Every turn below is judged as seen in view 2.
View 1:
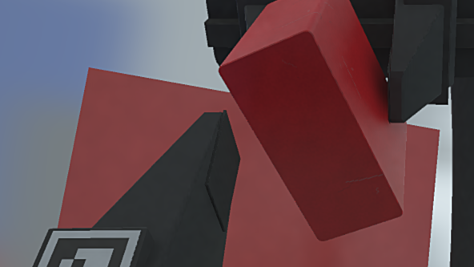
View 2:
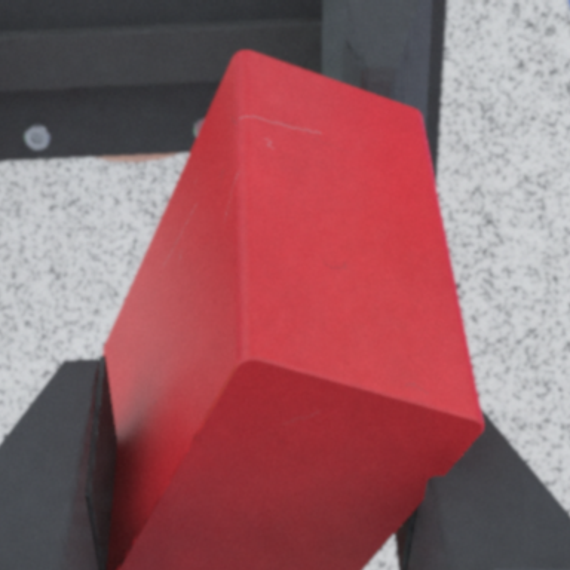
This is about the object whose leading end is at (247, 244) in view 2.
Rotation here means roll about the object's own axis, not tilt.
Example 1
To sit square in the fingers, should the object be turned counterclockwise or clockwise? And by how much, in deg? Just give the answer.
23° counterclockwise
